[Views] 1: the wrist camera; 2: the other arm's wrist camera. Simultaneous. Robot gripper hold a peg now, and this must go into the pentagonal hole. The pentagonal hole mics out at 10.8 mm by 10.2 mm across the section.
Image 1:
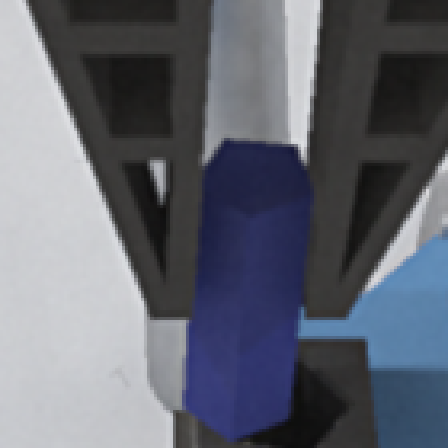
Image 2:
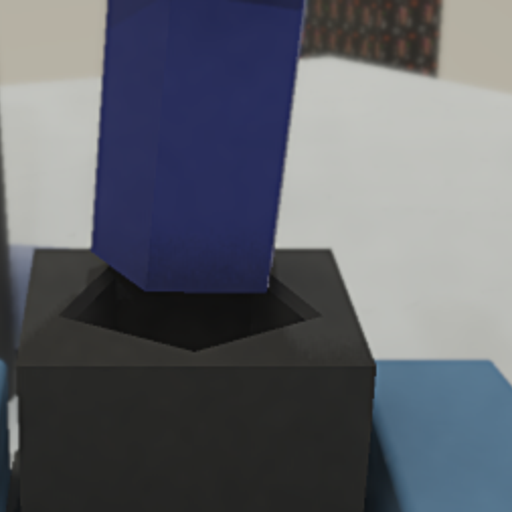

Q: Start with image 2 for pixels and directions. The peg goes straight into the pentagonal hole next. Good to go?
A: Not yet. Swing the peg's tail end 4.2 deg left, pivoting on its tip. Turn it 26.7 deg counterclockwise, as seen from its tail end. Shift the peg 4.2 mm to the near side. Then push it straight in.
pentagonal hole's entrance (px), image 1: (284,404)
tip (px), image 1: (236,400)
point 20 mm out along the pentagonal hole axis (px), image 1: (304,242)
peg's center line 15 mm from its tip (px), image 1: (247,272)
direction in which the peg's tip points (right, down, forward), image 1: [-0.01, 0.58, 0.81]
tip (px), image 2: (189,262)
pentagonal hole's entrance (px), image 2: (188,301)
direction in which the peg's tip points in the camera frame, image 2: [-0.07, 0.85, 0.51]
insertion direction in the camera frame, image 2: [0.00, 0.86, 0.51]
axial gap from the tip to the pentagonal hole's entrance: 0.4 mm
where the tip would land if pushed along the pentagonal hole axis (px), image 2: (189,270)
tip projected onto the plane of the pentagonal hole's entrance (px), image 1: (236,403)
